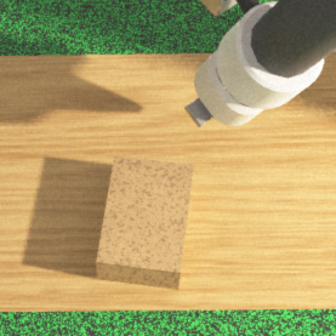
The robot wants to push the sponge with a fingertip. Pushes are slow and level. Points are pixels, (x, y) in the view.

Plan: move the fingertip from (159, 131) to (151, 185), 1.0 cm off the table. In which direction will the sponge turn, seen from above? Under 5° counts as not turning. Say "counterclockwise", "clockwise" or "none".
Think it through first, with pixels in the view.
In the view, it goes mostly down.
The center of mass is at (145, 221).
The push's line passes through the center of mass.
Pushing down, through the center of mass, slides it with almost no turn.
Answer: none
